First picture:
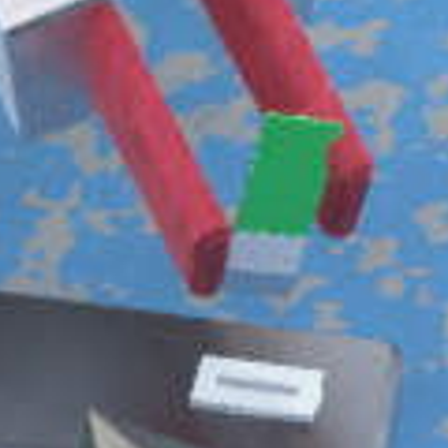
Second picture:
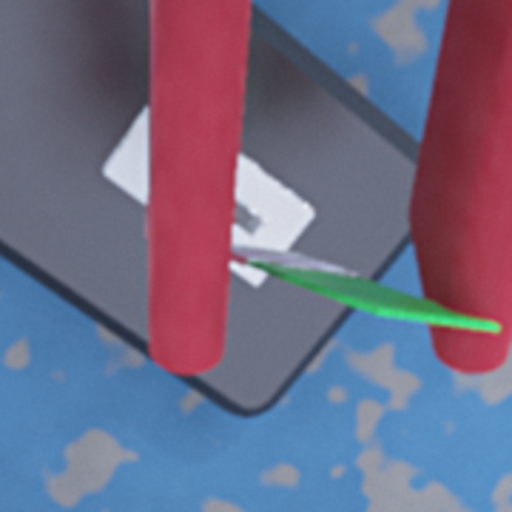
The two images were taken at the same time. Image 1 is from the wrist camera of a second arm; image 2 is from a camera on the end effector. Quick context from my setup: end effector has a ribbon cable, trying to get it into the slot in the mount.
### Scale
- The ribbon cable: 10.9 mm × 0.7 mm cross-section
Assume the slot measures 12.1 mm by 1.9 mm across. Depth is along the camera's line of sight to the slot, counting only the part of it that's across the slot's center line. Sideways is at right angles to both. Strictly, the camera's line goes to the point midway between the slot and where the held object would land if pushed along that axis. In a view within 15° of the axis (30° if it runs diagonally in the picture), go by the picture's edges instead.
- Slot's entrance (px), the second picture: [210, 193]

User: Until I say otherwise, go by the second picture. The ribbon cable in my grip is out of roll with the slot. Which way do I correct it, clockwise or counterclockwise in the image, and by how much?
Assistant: Clockwise, by 23°.

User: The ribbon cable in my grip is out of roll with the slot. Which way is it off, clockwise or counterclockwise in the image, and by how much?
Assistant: Counterclockwise, by 23°.
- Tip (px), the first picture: [252, 294]
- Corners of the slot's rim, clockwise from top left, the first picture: [220, 375], [297, 385], [295, 395], [218, 384]
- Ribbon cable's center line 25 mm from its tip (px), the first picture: [300, 136]
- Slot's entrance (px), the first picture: [257, 385]
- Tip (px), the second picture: [241, 248]

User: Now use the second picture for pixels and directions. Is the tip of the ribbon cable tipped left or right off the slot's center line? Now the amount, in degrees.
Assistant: Left, 20°

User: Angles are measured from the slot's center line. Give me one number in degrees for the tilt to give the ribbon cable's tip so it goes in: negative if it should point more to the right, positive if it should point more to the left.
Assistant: -20°
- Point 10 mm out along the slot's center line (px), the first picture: [256, 340]
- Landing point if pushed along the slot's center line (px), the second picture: [208, 189]
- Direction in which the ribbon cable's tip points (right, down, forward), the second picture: [-0.43, -0.39, 0.81]
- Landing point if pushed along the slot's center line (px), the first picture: [254, 384]
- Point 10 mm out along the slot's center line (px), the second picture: [227, 222]
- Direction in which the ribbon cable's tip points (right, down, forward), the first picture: [-0.24, 0.70, 0.67]

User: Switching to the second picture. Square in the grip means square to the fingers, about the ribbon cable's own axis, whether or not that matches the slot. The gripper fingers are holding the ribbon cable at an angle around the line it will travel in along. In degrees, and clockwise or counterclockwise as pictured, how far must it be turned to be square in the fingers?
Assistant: 12 degrees, counterclockwise

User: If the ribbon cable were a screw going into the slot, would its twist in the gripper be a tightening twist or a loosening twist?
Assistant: It would be a tightening twist of 12 degrees.
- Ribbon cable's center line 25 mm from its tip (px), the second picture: [418, 312]

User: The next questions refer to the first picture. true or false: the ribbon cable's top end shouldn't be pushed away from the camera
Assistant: true
